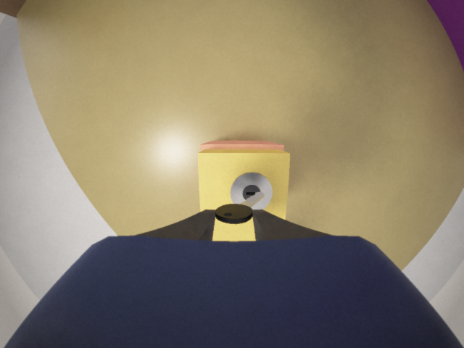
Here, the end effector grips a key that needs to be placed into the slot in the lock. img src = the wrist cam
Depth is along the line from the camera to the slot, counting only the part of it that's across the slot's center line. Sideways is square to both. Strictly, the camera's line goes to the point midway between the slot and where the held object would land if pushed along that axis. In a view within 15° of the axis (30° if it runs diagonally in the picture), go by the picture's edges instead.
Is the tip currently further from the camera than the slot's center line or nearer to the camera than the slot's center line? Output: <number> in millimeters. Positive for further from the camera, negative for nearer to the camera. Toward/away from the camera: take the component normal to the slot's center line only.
-0.6

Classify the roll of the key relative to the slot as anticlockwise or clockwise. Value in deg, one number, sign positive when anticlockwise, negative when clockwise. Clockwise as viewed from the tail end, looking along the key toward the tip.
0.0

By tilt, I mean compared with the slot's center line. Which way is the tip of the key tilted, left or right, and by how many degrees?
Right, 28.0 degrees

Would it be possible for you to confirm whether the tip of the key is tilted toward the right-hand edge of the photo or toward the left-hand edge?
It is tilted toward the right-hand edge.
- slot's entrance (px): (251, 193)
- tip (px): (260, 193)
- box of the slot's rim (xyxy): [246, 191, 257, 195]
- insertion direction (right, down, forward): [0.00, -0.23, 0.97]
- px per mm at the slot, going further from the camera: 1.3
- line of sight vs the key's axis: 28.0°
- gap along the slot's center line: 8.2 mm
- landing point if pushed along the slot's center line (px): (259, 189)
